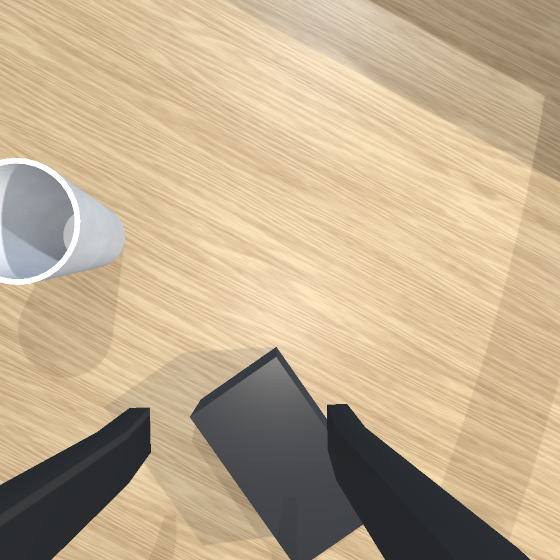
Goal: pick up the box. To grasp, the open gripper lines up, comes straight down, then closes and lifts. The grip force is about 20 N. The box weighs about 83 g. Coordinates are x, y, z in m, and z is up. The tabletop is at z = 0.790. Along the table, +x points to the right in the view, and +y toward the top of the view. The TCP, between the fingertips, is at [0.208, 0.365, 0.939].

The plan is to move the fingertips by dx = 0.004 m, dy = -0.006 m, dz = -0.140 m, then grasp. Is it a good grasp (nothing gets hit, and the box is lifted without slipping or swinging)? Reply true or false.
false

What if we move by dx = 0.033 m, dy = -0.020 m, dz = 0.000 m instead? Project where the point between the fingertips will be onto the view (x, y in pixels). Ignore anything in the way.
[322, 478]

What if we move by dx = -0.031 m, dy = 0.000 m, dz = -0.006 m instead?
[162, 423]

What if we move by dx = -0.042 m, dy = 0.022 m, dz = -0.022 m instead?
[148, 360]

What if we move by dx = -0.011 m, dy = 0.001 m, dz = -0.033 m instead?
[222, 398]
